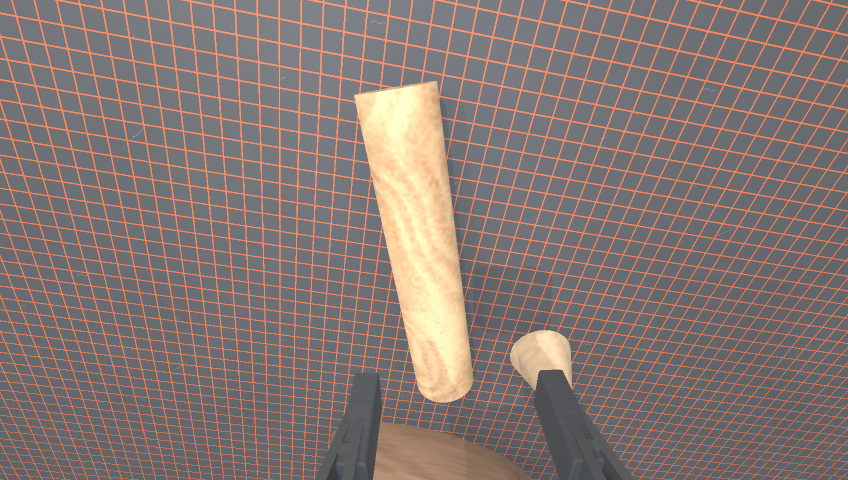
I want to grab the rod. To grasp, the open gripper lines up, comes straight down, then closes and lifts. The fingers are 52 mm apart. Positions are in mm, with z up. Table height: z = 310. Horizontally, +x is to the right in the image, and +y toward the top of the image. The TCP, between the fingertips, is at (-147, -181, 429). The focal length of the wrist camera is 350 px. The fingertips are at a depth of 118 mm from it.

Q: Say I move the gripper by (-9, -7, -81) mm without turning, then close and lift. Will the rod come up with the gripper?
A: No

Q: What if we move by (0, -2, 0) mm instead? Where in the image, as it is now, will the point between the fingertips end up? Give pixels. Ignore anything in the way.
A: (457, 391)

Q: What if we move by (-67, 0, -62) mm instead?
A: (312, 286)

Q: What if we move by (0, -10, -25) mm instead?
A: (451, 356)

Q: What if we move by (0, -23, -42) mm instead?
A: (447, 351)
